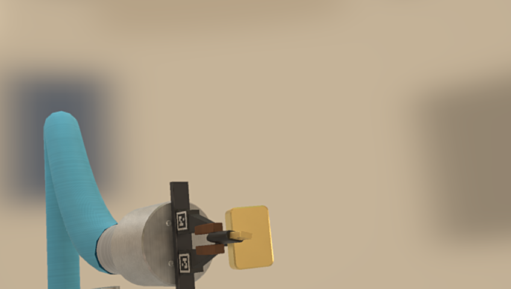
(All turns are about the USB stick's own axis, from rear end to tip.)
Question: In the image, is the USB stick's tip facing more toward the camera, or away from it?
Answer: Toward

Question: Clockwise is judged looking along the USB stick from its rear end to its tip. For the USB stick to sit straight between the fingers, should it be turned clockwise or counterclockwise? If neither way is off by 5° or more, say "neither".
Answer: Clockwise
